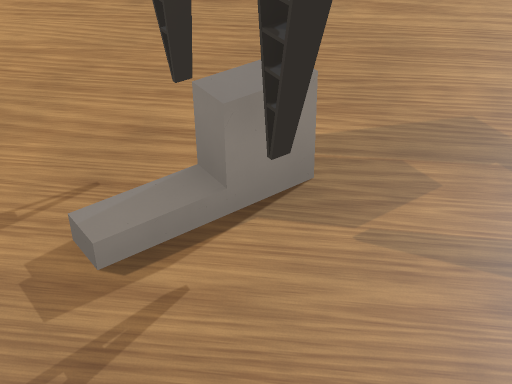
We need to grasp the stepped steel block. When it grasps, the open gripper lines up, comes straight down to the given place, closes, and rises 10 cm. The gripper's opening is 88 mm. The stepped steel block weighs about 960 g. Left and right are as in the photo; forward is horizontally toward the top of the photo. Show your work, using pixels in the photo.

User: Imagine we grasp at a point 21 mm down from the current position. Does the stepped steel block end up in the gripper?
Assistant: Open fingertips: (186, 114) and (276, 190)
Their height above the table: 20 mm
Way in: clear.
The fingers overlap it by 43 mm from their tips.
Width at the pads: 27 mm
Once gripped, the pads press on it head-on.
Weight: about 960 g
Center of mass: (231, 151), 4 mm horizontally from the middle of where it's gripped
The pads can hold that.
Answer: Yes
